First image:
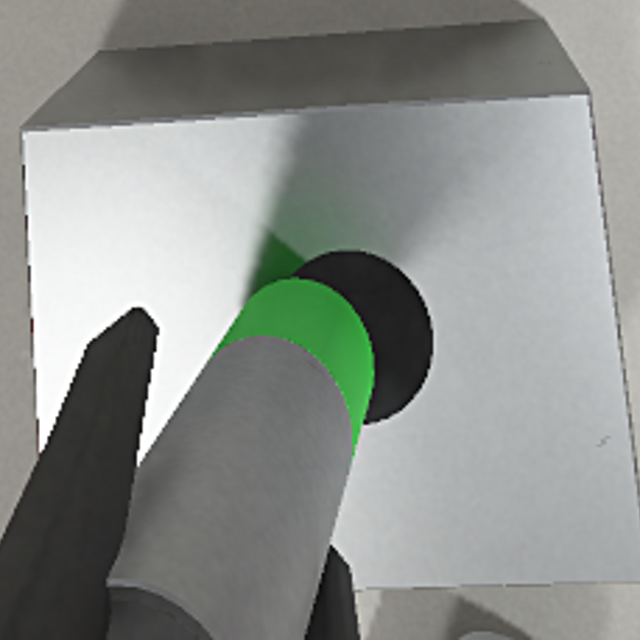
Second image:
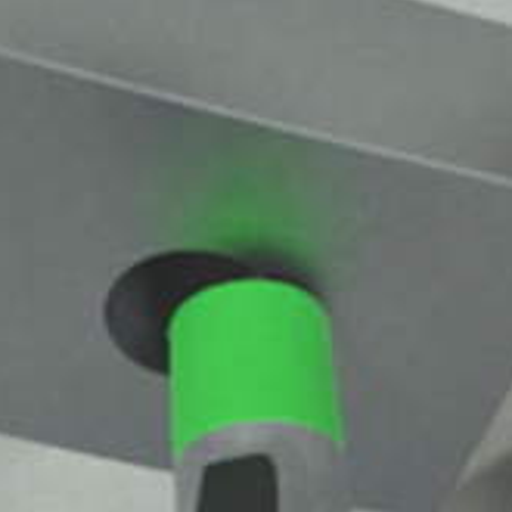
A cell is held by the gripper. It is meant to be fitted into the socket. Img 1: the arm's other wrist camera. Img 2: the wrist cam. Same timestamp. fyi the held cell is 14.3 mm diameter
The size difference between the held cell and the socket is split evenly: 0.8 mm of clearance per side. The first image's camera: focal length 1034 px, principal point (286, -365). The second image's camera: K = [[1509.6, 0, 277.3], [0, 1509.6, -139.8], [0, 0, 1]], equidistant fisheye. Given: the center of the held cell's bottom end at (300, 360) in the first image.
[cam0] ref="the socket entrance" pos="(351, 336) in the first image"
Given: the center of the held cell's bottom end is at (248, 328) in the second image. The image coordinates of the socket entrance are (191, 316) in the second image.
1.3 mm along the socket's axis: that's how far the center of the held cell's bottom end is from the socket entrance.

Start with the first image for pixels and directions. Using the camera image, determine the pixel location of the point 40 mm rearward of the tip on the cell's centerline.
(179, 627)
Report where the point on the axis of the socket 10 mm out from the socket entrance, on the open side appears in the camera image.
(347, 398)
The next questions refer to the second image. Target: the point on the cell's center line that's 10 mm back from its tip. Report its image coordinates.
(255, 417)
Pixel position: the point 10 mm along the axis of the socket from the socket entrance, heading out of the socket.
(190, 392)
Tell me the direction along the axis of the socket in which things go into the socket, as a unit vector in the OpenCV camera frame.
[-0.03, -0.41, 0.91]
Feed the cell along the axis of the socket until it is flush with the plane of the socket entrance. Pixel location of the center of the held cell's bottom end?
(248, 318)
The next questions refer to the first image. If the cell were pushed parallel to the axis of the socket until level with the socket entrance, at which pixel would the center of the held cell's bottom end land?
(301, 353)
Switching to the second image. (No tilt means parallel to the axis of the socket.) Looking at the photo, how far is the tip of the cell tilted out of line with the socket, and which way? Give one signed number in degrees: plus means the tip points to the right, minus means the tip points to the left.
-2°
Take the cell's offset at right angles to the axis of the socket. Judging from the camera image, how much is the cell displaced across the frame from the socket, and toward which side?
5.2 mm toward the right
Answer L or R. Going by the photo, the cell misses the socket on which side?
R
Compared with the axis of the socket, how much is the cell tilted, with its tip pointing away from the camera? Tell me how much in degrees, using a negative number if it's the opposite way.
-10
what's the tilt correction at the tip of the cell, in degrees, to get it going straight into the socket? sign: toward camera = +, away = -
-10°
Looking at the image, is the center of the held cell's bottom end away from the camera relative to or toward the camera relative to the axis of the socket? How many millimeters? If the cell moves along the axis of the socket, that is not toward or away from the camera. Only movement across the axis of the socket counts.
away, 0.3 mm
